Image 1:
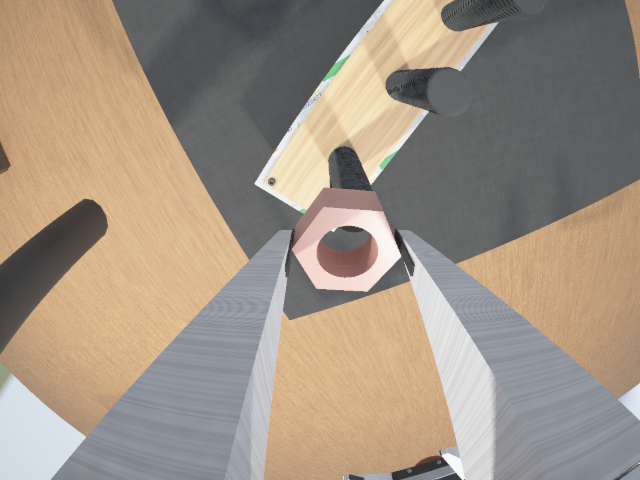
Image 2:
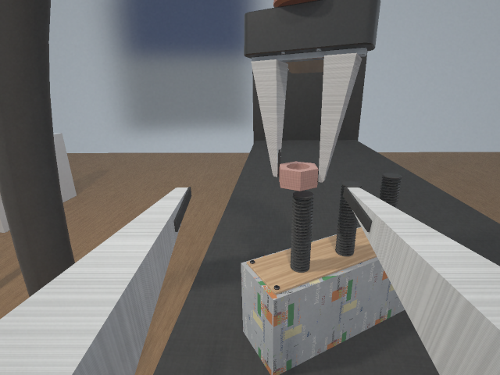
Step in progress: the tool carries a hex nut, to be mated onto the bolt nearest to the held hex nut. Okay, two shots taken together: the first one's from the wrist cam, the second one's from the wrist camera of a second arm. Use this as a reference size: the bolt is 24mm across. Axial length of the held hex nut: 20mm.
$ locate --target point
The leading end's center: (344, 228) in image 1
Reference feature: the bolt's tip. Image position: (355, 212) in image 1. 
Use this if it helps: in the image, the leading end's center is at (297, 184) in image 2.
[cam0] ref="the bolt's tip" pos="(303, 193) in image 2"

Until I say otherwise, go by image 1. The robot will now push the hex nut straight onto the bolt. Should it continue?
Not yet. Move the hex nut 6.5 mm right and 1.9 mm towards the camera. Then push it straight on.
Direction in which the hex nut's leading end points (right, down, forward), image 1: [0.00, -0.50, 0.87]
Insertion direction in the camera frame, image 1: [0.00, -0.49, 0.87]
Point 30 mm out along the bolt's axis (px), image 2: (304, 167)
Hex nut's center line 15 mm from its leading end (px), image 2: (298, 171)
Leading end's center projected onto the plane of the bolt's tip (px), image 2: (297, 193)
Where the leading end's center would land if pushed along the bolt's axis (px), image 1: (343, 218)
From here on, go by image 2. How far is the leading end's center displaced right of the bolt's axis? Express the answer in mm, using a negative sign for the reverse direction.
-6.7
